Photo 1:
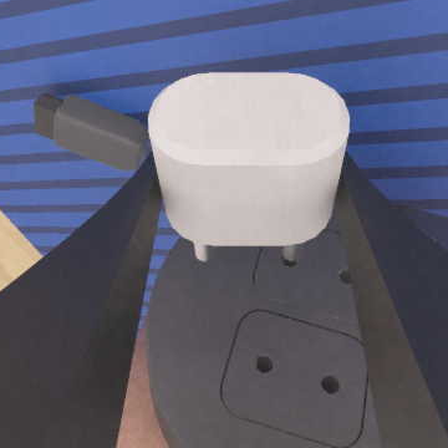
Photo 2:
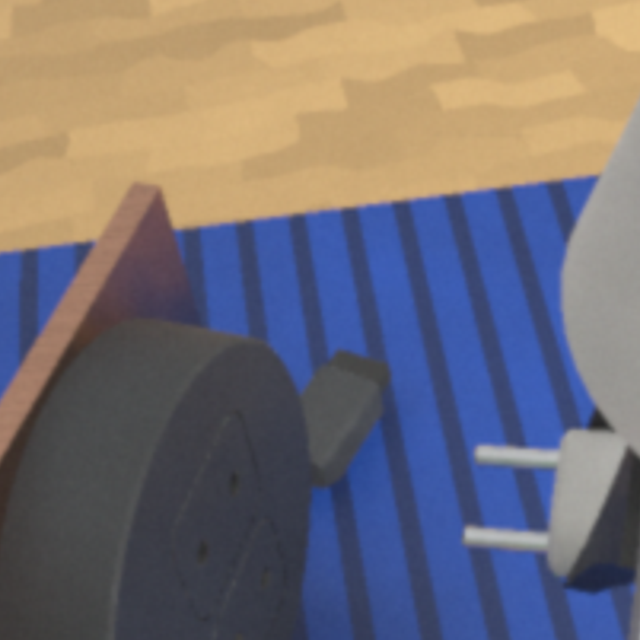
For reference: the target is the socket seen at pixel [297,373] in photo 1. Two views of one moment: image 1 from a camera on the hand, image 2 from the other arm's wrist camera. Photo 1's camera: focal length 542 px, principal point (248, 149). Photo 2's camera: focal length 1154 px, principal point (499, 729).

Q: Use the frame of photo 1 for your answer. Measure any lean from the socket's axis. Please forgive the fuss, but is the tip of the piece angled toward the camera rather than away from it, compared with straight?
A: No
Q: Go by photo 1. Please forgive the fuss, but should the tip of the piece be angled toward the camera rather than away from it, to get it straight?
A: Yes
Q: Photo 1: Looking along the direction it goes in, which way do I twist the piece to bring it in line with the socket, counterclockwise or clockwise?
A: Twist it 15° clockwise.
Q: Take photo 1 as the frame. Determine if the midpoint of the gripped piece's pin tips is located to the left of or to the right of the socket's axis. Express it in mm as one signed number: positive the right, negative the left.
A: -19.9
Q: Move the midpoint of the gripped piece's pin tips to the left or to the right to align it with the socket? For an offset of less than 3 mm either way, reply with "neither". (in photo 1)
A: right
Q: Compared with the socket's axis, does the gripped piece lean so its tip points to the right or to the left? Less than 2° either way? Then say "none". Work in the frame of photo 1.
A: right
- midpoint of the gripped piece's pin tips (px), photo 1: (248, 253)
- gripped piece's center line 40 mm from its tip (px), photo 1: (248, 130)
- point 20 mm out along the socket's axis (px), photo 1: (310, 343)
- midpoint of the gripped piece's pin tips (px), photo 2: (469, 495)
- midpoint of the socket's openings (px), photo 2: (219, 517)
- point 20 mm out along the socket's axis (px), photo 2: (309, 535)
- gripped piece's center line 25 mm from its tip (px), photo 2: (585, 504)
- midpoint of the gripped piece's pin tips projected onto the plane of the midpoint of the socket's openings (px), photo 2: (253, 453)
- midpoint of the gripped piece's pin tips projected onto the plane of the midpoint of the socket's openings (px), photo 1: (231, 345)
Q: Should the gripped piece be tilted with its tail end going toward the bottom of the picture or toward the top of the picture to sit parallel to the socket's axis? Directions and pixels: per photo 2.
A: down
